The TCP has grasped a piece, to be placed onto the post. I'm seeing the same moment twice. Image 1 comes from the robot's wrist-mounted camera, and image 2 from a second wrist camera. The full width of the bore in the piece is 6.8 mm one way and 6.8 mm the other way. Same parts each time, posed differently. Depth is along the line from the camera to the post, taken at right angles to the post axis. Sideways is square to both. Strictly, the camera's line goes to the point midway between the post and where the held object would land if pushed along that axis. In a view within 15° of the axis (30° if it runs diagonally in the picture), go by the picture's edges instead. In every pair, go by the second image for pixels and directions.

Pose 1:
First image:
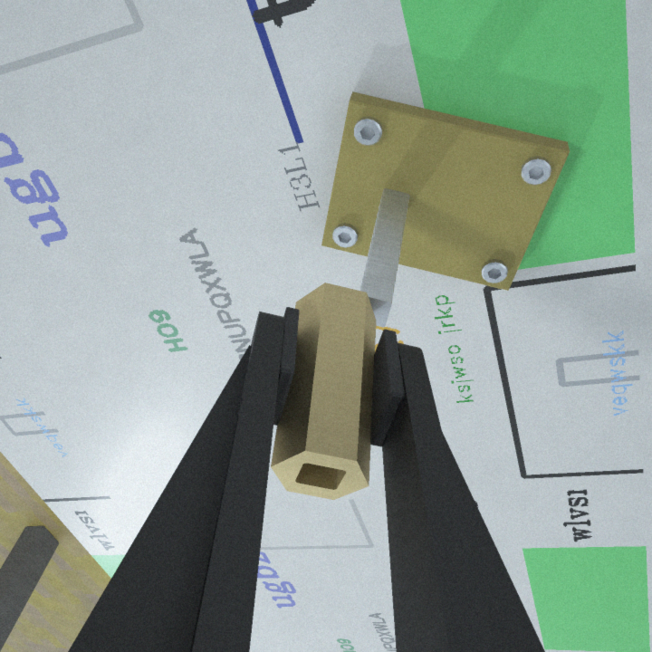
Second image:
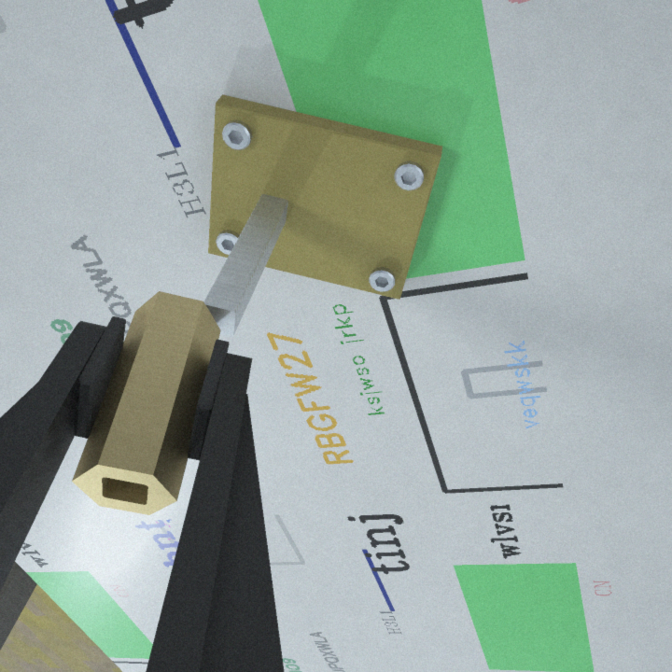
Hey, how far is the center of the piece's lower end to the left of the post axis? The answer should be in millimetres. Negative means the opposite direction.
6.3
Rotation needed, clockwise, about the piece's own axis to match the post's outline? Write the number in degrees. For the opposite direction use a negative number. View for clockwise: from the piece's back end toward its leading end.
-6
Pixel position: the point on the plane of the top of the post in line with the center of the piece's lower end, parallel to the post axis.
(183, 311)

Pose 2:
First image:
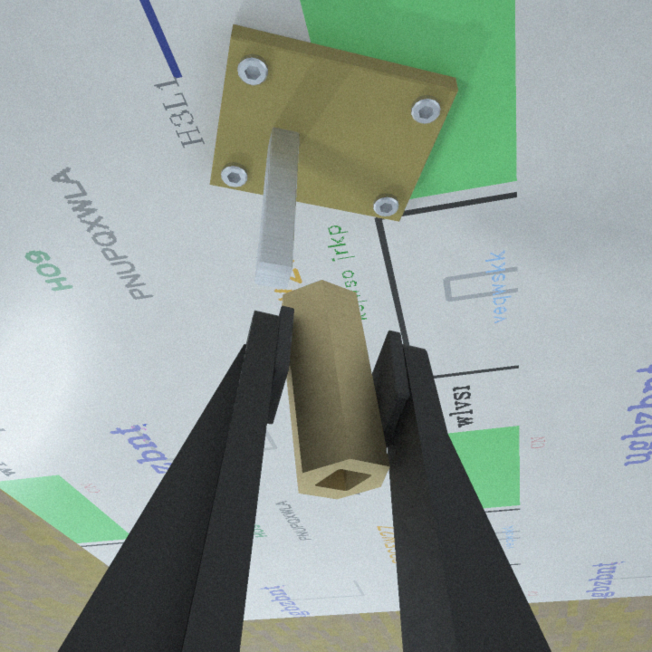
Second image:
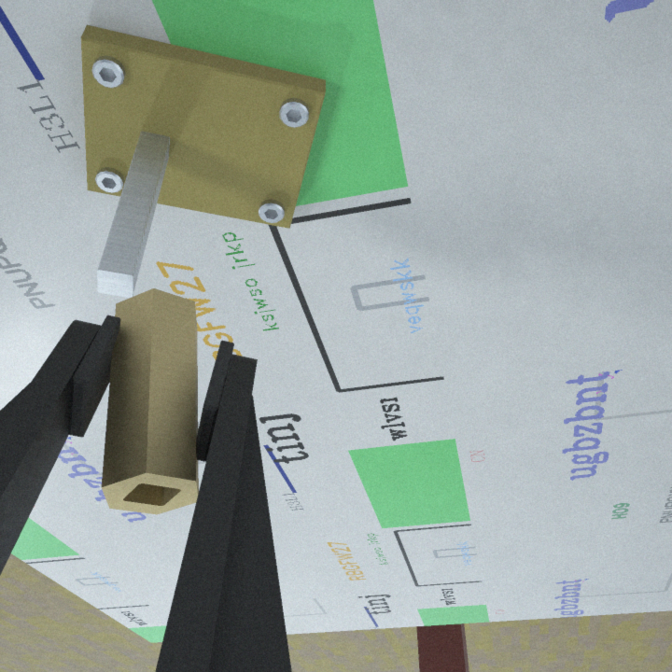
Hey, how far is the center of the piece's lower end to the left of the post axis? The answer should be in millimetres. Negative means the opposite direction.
-8.6
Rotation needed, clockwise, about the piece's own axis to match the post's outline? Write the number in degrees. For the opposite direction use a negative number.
-22
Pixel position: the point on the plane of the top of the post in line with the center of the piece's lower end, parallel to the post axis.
(163, 291)

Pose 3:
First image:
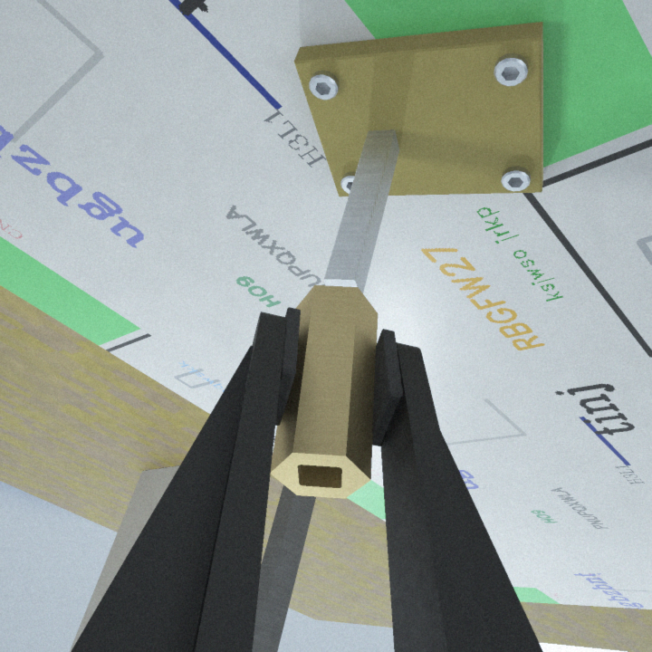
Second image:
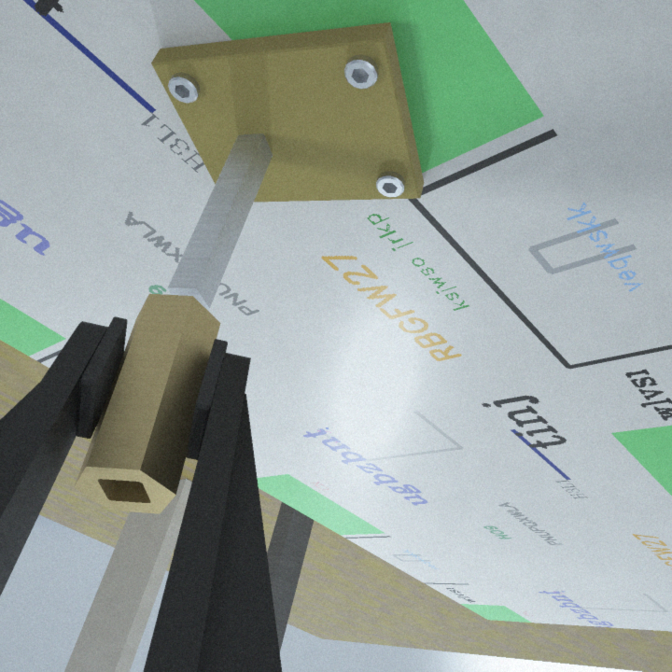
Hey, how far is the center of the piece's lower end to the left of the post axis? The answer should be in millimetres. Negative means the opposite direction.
0.1
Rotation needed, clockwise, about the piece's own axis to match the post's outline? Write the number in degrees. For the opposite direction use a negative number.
-13
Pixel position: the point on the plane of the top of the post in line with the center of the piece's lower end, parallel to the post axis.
(187, 298)

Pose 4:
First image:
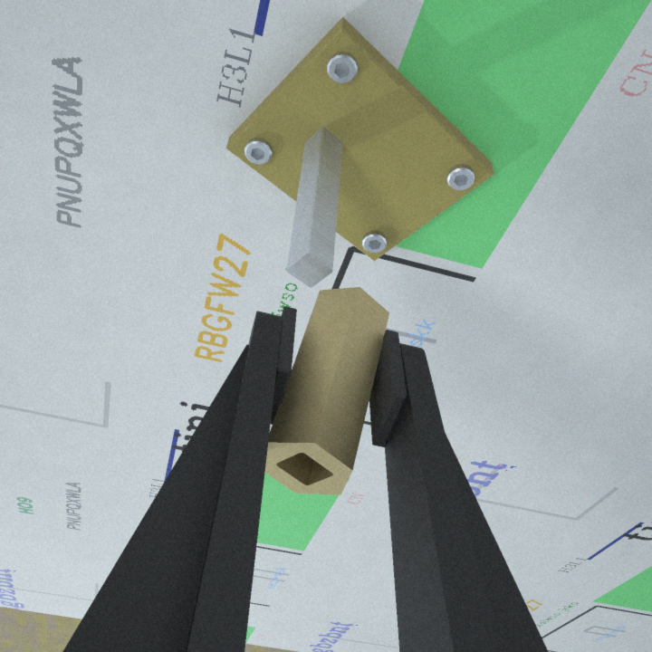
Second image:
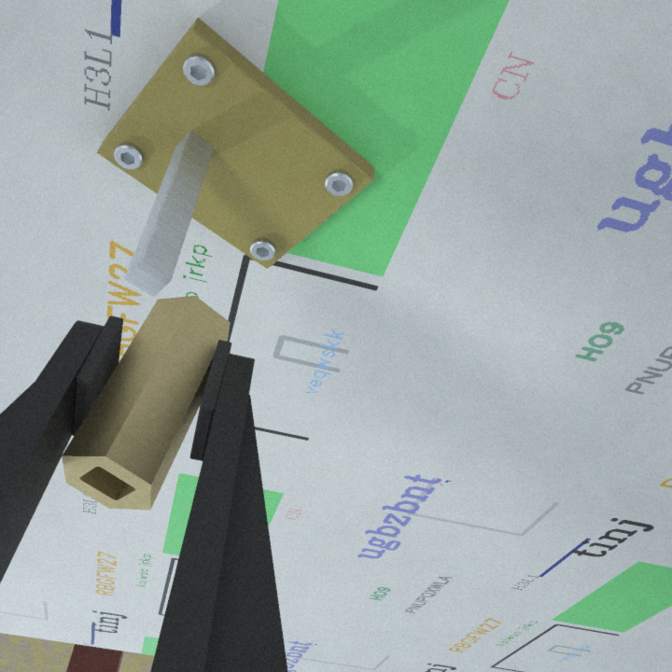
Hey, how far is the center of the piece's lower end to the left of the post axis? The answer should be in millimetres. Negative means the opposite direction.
-10.0
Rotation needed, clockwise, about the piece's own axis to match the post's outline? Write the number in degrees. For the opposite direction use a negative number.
1
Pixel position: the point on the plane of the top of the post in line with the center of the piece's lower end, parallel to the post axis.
(197, 309)
